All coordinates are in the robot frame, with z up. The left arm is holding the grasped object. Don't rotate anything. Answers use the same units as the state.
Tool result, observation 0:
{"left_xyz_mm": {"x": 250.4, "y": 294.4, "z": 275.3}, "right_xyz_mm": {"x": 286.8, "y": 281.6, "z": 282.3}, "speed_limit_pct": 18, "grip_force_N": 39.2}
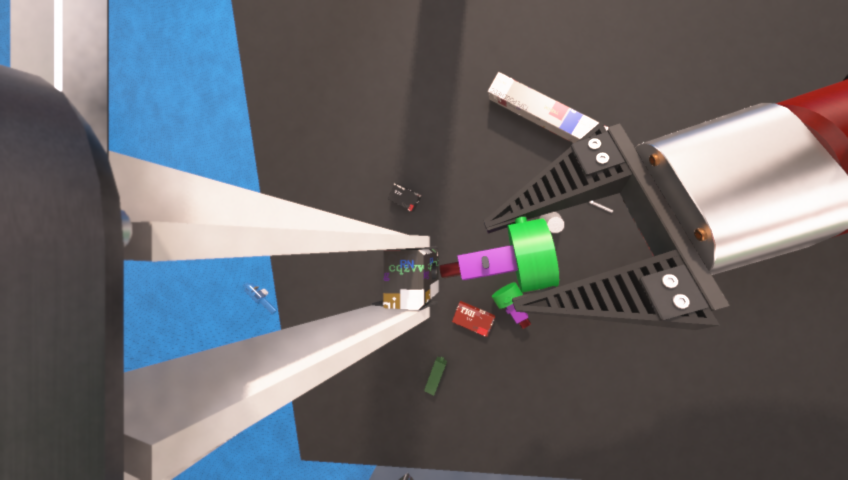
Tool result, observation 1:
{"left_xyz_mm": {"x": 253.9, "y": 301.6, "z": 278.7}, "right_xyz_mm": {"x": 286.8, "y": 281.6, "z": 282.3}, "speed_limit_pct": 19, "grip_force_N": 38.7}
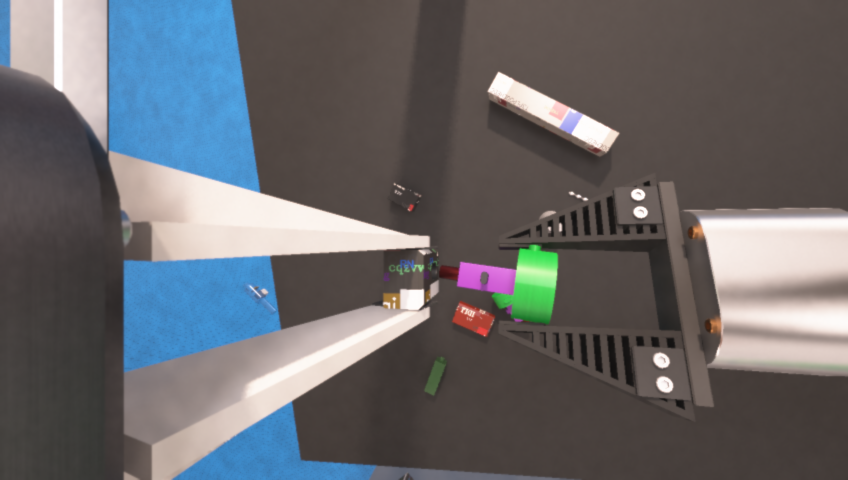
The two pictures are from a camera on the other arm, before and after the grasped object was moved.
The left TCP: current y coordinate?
301.6 mm
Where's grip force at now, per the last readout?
38.7 N
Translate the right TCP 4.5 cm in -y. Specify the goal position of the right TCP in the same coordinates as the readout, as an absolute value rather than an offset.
{"x": 286.8, "y": 236.6, "z": 282.3}
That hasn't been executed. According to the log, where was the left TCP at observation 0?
{"x": 250.4, "y": 294.4, "z": 275.3}
